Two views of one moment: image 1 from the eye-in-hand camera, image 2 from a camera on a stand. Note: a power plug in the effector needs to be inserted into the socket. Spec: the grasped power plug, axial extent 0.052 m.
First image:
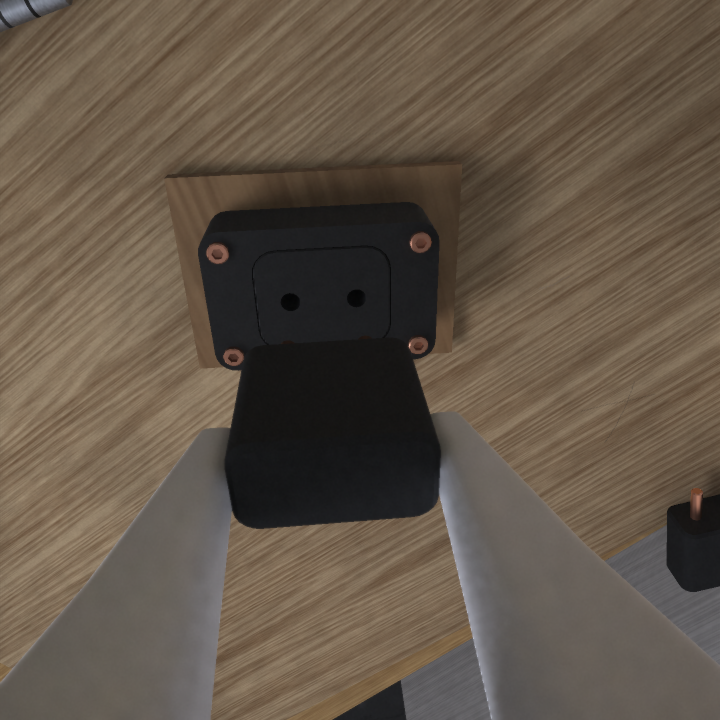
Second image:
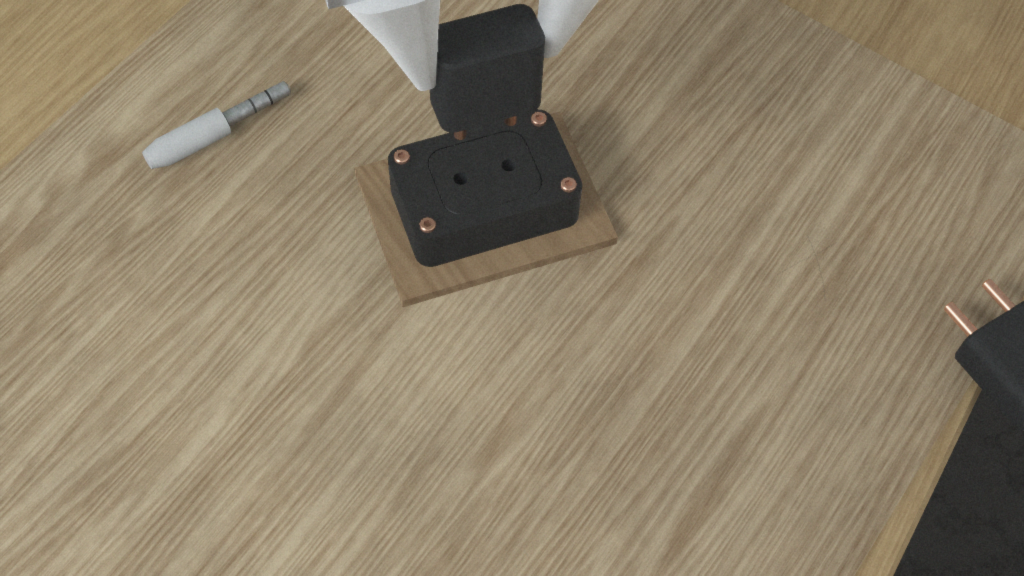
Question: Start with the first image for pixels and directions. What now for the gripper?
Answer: It's lined up and straight, so slide it straight in.

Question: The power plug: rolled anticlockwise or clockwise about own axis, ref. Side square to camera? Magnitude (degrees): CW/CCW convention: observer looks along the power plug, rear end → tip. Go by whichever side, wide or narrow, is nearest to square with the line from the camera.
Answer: 0°
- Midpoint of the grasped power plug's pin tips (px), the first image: (326, 344)
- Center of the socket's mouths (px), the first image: (323, 300)
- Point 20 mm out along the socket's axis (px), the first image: (325, 331)
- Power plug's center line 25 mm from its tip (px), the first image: (330, 400)
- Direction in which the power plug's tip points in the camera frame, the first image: [-0.08, -0.49, 0.87]
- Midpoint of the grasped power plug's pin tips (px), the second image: (485, 128)
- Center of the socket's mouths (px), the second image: (484, 171)
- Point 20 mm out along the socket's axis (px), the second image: (485, 140)
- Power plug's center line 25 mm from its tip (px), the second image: (485, 85)
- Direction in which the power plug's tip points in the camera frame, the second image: [-0.02, 0.49, 0.87]
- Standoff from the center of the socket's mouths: 27.1 mm
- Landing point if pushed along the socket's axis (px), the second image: (484, 171)
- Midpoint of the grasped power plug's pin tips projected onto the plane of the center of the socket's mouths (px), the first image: (323, 300)
